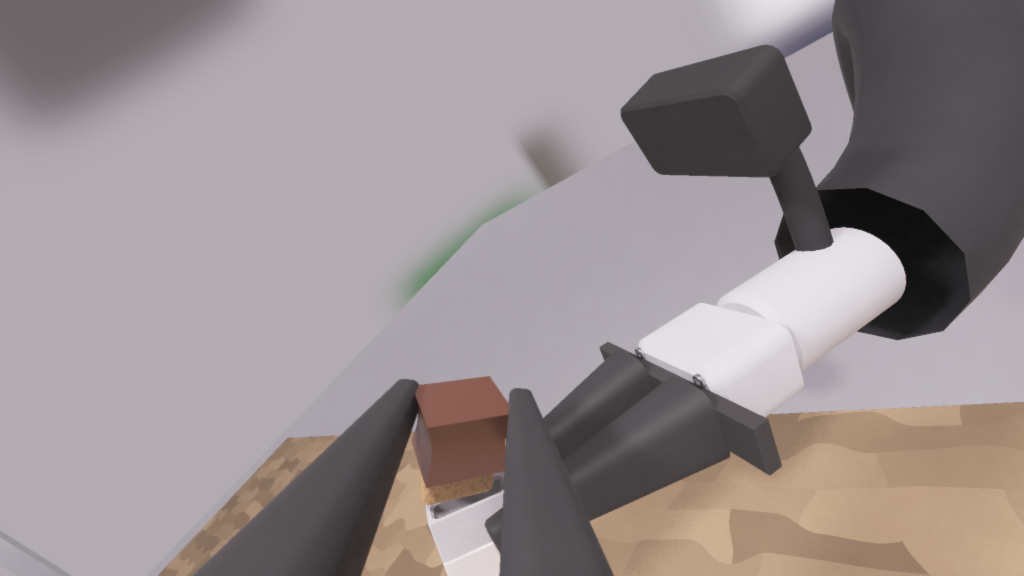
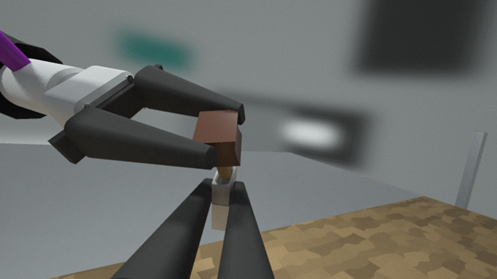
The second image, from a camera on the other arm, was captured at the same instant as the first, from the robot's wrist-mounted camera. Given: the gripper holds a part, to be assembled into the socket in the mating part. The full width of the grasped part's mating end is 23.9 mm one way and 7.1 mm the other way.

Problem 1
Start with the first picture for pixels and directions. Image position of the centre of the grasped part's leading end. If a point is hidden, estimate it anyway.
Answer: (456, 490)
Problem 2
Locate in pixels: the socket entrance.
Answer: (467, 496)
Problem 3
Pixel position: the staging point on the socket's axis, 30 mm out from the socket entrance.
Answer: (441, 419)
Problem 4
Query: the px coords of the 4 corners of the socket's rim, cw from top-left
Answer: (431, 504), (498, 475), (504, 488), (434, 518)
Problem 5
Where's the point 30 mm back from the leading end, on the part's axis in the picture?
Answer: (461, 412)
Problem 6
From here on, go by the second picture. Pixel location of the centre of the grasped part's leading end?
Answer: (226, 164)
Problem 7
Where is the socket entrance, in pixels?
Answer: (225, 171)
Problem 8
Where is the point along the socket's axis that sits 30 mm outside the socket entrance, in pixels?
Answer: (227, 130)
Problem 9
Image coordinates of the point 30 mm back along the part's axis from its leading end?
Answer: (217, 131)
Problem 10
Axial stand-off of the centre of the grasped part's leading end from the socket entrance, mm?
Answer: 4 mm
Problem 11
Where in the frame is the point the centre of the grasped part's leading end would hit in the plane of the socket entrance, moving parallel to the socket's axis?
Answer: (226, 168)
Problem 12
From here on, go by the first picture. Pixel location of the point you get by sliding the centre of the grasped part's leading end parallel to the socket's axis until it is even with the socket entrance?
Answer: (460, 500)
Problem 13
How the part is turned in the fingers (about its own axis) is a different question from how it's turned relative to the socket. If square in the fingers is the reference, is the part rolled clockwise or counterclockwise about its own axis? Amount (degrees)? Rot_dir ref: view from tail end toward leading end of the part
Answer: Counterclockwise, 23 degrees
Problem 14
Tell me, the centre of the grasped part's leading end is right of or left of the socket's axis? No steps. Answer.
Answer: Left
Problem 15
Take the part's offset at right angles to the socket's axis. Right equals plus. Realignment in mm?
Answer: 3 mm
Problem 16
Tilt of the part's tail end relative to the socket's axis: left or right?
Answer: Right
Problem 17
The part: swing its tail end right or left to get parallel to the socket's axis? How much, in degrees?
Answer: Left, 18 degrees
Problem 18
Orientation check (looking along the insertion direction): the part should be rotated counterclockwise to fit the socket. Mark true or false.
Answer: False
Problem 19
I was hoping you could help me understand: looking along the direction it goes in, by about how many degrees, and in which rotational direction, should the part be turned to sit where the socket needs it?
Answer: 6° clockwise
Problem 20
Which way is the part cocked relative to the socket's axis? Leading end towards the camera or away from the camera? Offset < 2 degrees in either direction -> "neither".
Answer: Away
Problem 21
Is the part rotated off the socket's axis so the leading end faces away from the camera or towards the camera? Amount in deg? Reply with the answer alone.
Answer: Away, 9 degrees
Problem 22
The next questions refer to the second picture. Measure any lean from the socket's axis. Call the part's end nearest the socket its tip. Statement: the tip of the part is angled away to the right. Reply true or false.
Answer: true
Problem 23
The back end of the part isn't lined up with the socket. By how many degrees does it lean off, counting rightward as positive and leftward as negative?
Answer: -11°
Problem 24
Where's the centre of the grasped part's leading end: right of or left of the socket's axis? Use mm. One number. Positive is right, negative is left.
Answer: 0
